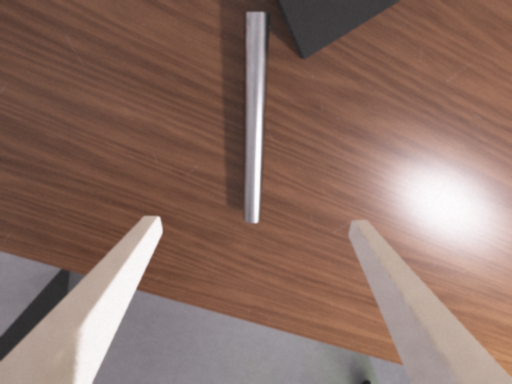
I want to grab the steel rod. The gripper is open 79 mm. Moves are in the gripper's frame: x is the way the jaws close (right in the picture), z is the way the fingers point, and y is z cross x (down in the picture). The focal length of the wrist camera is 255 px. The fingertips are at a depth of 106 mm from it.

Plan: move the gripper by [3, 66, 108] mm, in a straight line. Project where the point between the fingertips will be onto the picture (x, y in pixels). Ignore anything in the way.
[259, 212]

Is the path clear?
Yes.

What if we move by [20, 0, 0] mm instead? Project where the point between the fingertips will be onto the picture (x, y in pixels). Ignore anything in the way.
[303, 226]

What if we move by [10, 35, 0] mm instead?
[274, 284]
